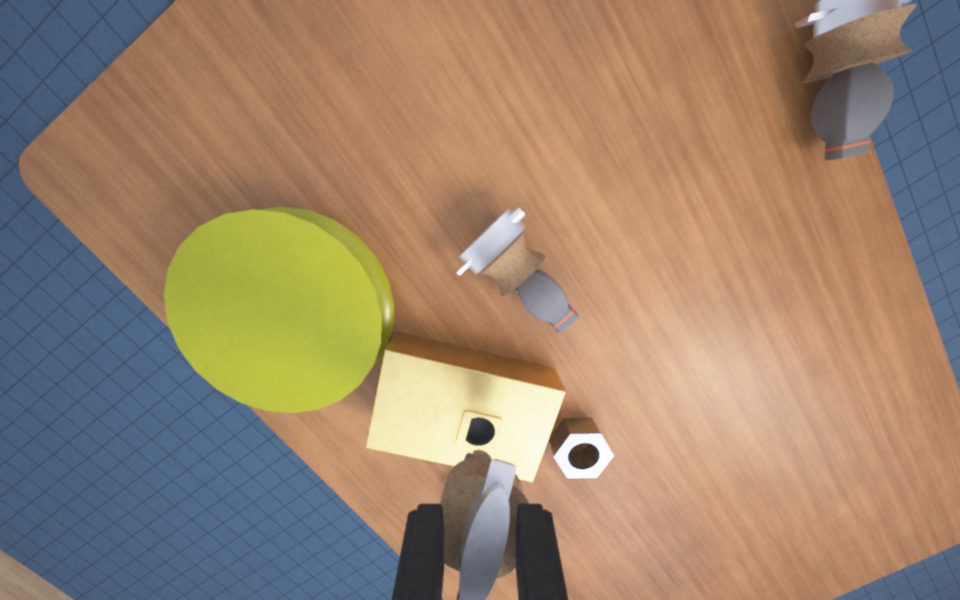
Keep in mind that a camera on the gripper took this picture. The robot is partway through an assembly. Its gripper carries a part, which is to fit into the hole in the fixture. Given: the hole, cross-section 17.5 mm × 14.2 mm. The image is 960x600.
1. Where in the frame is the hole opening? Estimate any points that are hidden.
x=478, y=431

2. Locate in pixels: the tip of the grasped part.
x=478, y=465

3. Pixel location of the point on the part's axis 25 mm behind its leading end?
x=479, y=486

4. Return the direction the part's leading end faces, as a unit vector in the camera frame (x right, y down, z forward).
[-0.03, 0.11, 0.99]

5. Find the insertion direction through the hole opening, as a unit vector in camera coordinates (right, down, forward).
[-0.01, -0.27, 0.96]

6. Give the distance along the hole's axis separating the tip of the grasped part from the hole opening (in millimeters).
23.5

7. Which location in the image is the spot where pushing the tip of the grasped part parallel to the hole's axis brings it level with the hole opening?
x=477, y=434

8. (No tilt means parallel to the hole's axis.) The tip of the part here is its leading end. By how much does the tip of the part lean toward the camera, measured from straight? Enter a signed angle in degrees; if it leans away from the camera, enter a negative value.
-22°

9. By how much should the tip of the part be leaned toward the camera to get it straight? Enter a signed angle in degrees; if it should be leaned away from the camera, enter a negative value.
22°

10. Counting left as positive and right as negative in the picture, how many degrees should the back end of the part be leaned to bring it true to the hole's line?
2°

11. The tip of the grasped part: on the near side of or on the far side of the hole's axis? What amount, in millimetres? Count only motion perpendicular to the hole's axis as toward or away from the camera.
1.7 mm to the far side
